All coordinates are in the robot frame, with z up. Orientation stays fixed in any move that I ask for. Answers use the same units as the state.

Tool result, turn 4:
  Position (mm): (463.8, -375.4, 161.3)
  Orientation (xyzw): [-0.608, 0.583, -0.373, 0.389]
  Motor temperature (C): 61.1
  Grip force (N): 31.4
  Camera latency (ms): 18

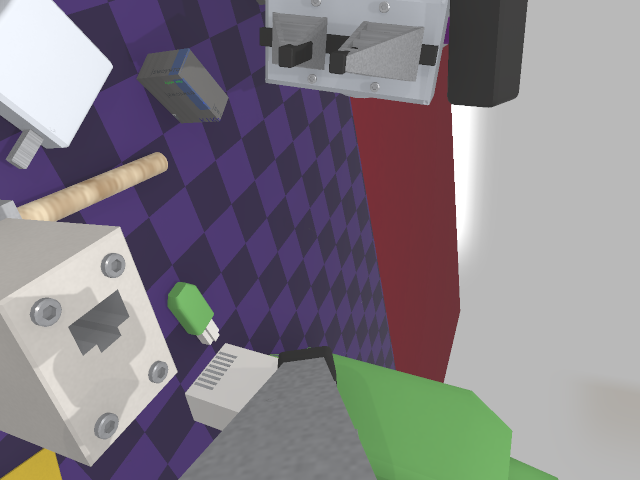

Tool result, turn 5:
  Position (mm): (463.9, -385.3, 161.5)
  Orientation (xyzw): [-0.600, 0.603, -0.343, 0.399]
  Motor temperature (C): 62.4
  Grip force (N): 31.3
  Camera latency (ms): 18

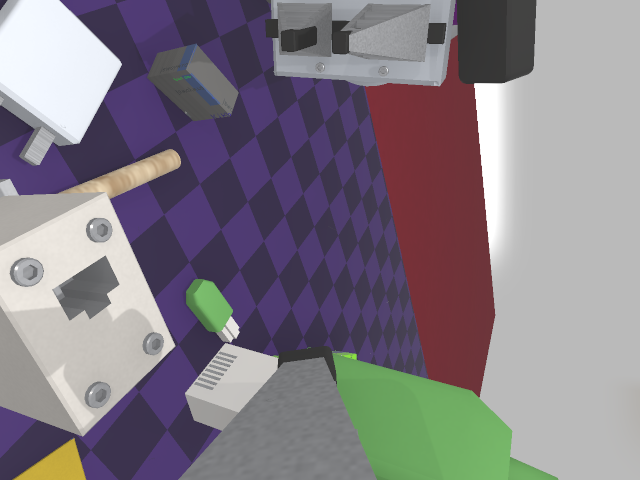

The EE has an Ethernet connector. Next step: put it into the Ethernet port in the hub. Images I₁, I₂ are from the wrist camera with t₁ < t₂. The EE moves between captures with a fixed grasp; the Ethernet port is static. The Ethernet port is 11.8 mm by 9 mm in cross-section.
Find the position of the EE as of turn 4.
(463.8, -375.4, 161.3)

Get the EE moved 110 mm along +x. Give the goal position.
(573.9, -385.3, 161.5)
